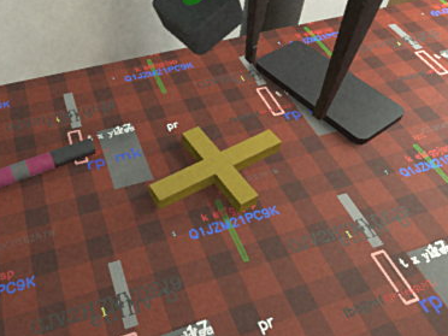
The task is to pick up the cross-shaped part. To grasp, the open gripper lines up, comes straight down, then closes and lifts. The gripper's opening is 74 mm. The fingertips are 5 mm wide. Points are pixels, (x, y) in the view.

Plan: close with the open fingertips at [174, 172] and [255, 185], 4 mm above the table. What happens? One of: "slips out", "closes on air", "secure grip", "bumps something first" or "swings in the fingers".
secure grip
